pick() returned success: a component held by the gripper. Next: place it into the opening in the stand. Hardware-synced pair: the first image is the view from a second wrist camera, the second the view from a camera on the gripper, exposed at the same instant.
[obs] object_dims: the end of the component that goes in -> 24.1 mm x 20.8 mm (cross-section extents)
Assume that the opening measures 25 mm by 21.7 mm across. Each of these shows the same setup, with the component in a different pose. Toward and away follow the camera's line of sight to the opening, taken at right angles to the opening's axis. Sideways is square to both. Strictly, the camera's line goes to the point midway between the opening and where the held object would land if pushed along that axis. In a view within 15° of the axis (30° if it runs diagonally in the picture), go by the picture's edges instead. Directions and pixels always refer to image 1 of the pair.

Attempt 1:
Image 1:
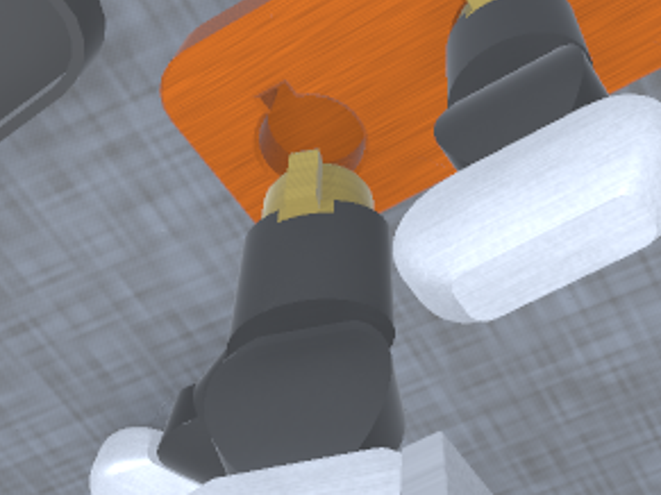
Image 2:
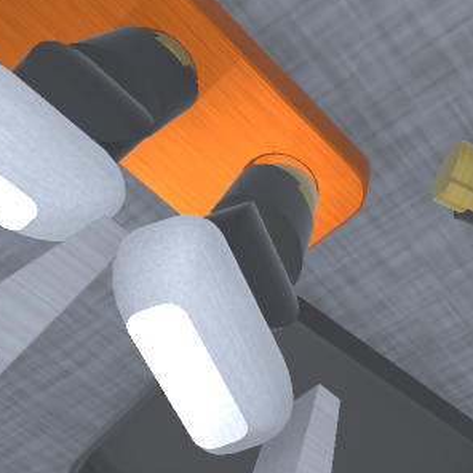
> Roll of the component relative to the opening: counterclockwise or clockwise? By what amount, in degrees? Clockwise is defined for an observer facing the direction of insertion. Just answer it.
Clockwise, 23°
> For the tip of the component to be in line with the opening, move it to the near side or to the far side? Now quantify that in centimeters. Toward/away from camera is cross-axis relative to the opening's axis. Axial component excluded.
Near side, 0.4 cm
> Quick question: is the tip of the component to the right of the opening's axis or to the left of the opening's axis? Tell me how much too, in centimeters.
Right, 0.4 cm
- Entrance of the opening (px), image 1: x=311, y=144

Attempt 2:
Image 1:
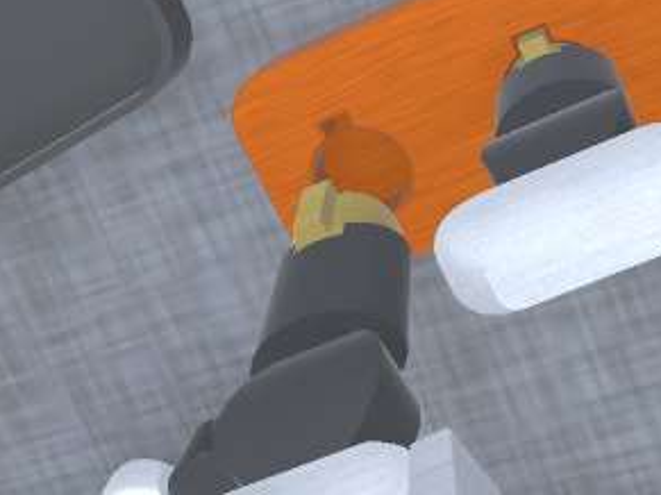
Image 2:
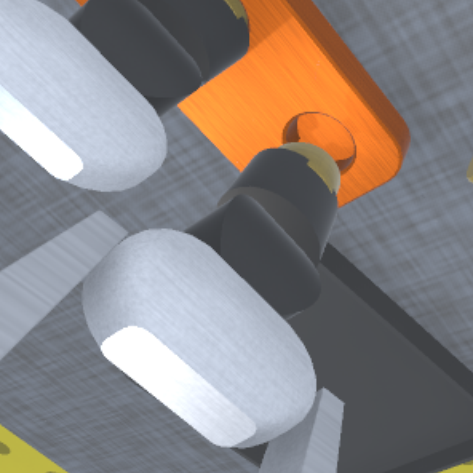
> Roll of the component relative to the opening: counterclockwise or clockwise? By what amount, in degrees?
Clockwise, 1°
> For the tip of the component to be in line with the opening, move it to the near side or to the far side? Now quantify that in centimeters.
Near side, 0.2 cm
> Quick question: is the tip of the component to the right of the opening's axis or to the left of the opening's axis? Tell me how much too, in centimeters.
Right, 0.2 cm
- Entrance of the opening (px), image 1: x=361, y=177

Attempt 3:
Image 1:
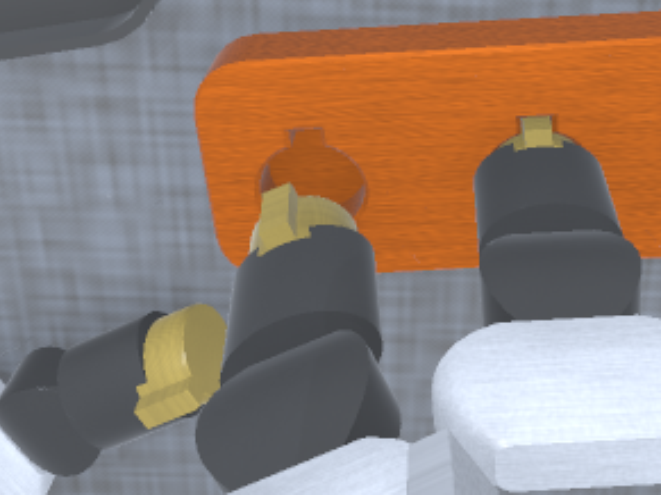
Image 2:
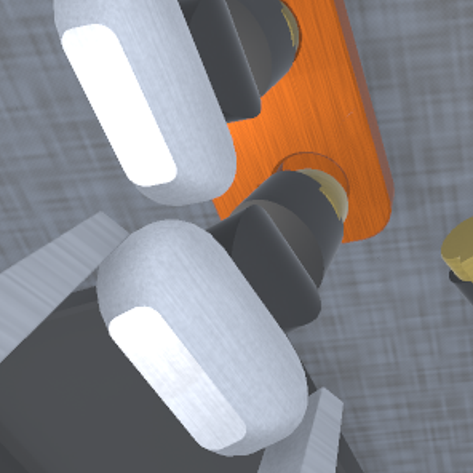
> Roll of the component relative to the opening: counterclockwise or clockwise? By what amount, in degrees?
Counterclockwise, 17°
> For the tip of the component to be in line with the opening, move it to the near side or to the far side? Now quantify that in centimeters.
Near side, 0.3 cm
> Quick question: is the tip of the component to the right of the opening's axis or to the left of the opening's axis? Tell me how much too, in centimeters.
Right, 0.1 cm
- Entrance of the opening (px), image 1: x=311, y=192

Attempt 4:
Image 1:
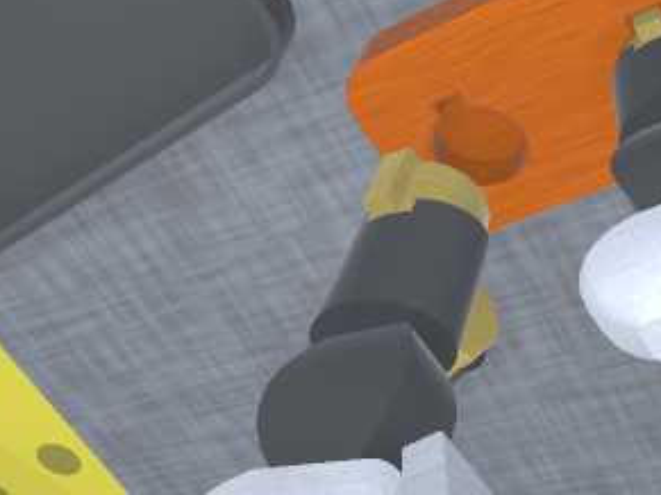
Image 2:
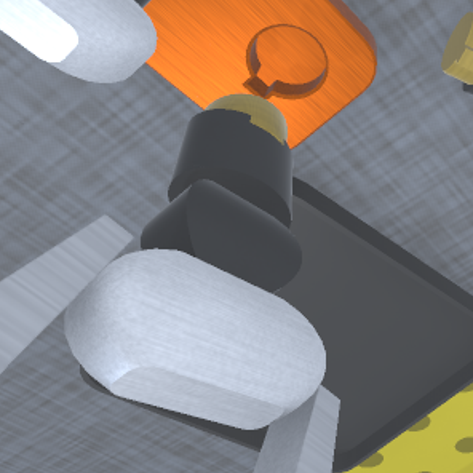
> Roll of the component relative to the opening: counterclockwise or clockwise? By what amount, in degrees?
0°
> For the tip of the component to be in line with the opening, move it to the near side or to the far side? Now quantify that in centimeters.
Far side, 0.8 cm
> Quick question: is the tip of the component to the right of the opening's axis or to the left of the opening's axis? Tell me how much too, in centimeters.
Left, 0.7 cm
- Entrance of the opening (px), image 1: x=478, y=149
